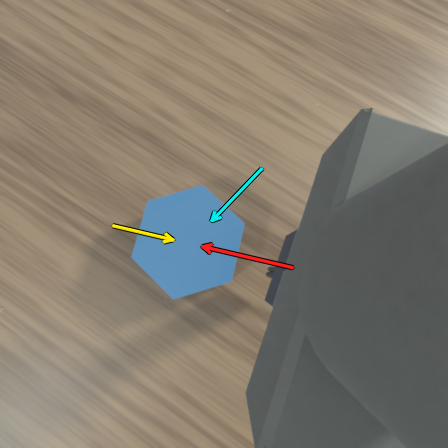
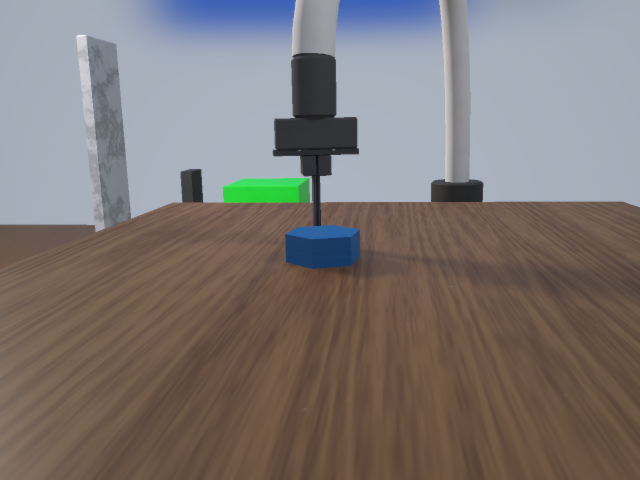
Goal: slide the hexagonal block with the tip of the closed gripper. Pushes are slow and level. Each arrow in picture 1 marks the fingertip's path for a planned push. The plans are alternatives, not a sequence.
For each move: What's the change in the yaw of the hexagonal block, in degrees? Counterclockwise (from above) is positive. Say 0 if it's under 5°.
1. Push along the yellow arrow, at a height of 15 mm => 0
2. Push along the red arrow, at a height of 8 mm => 0
